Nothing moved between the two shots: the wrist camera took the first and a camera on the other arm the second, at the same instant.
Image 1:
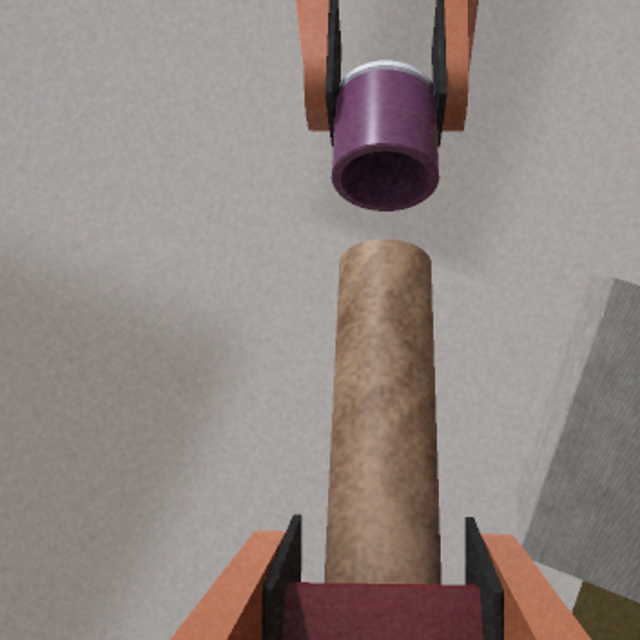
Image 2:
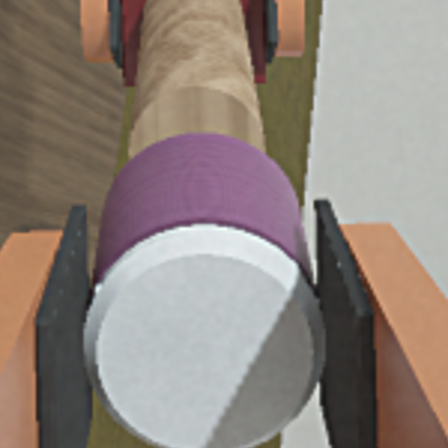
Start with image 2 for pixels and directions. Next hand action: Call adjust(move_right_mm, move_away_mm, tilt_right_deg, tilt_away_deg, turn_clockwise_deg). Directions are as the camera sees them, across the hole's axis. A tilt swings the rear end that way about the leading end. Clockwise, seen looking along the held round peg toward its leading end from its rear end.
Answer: adjust(0.2, -0.1, 0, 0, 0)
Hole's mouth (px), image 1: (385, 180)
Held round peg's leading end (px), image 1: (385, 264)
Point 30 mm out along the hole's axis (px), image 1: (383, 305)
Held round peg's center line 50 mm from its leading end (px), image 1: (383, 533)
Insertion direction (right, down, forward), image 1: [0.02, -0.85, 0.53]
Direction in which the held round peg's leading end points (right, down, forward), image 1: [0.02, -0.85, 0.53]
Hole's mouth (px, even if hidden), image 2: (201, 225)
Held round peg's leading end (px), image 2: (197, 151)
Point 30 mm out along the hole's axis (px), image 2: (197, 123)
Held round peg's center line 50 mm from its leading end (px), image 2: (193, 32)
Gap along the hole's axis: 20.8 mm
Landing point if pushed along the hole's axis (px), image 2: (199, 227)
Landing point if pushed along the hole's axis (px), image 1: (386, 181)
